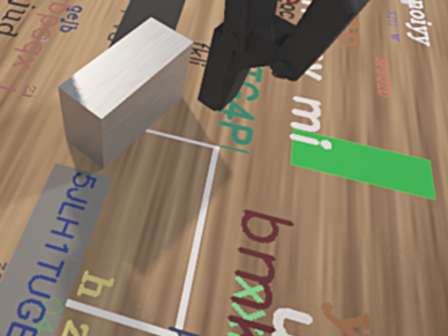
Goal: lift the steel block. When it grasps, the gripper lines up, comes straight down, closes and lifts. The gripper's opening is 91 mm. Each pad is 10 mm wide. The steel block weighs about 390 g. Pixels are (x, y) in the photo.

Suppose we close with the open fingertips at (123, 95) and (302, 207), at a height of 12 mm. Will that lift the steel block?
No.
